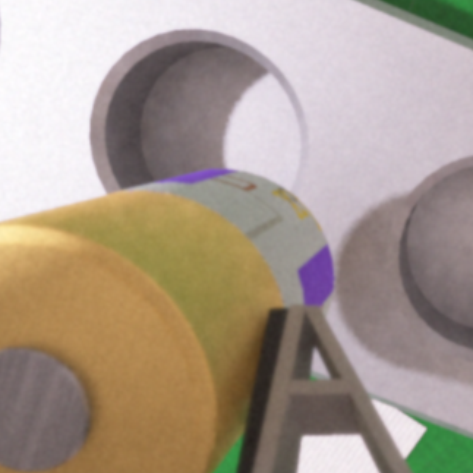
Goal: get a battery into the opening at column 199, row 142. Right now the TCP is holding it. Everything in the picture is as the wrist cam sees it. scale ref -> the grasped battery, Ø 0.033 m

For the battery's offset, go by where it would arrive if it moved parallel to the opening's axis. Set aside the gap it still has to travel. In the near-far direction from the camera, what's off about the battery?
It's too near the camera.
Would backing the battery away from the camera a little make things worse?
No
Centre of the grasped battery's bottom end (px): (229, 274)
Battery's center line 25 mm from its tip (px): (173, 311)
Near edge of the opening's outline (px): (291, 110)
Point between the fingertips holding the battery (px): (130, 325)
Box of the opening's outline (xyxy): [100, 40, 298, 240]
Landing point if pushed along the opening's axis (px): (270, 248)
